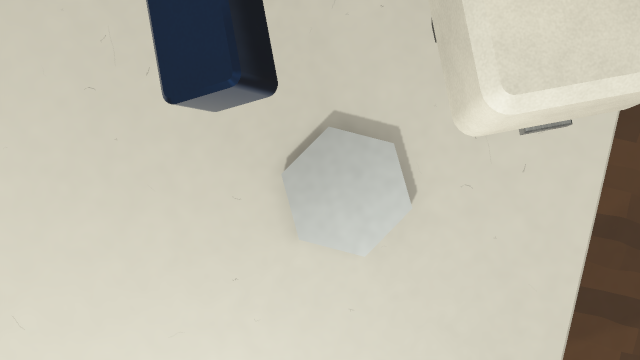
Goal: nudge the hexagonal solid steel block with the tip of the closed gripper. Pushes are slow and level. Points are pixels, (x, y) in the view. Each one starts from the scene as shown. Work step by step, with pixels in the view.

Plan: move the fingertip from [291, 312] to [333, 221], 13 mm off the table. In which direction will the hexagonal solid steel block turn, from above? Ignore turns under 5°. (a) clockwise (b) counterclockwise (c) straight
Center of mass: [346, 192]
The line of the push goes through the center of mass.
That leaves almost no lever to turn it.
Answer: c

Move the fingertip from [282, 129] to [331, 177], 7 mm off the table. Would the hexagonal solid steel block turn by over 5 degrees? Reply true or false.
Center of mass: [346, 192]
The line of the push goes through the center of mass.
That leaves almost no lever to turn it.
Answer: false
